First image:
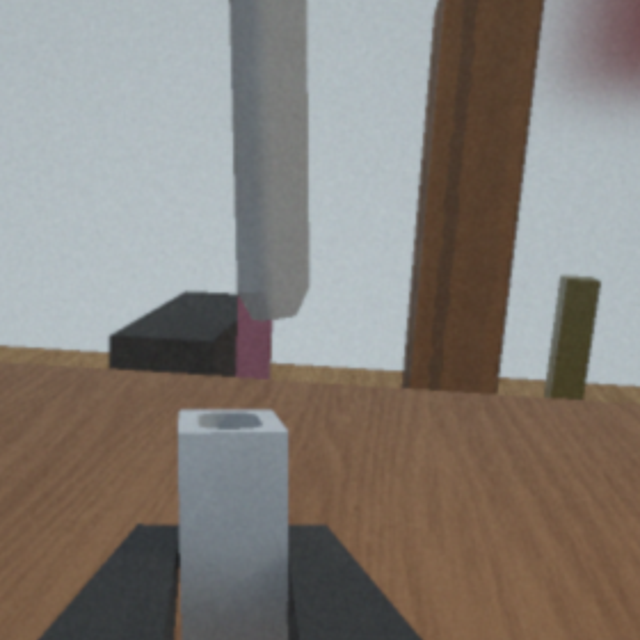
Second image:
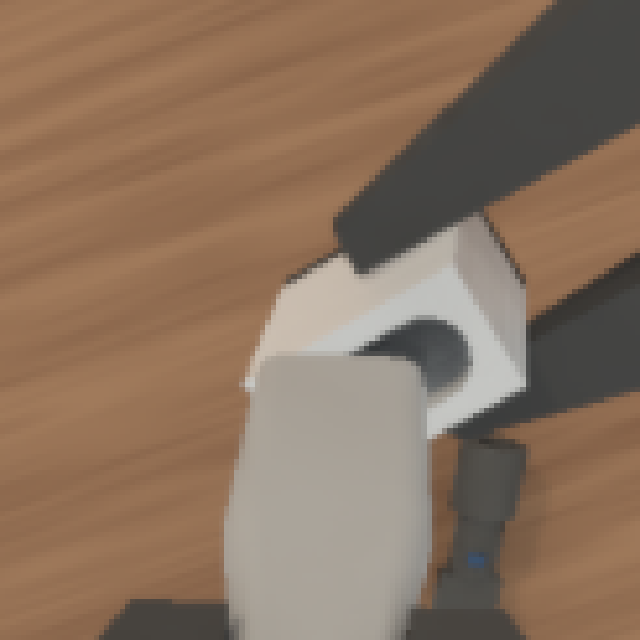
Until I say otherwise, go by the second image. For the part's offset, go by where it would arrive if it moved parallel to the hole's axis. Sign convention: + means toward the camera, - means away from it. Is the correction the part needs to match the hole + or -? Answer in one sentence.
The correction is -.
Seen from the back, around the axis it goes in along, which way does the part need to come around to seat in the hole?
Counterclockwise
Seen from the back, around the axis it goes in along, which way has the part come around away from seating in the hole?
Clockwise
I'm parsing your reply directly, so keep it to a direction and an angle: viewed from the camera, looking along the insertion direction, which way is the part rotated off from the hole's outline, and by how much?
clockwise 34°
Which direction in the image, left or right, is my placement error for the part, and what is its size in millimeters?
Left, 4 mm
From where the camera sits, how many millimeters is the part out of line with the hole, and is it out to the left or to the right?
4 mm, to the left
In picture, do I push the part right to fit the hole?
Yes
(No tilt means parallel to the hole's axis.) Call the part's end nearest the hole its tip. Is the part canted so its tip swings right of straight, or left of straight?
Left
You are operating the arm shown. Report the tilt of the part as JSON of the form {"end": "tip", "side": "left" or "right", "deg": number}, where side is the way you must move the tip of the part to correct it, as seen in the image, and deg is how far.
{"end": "tip", "side": "right", "deg": 3}
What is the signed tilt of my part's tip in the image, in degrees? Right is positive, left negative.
-3°
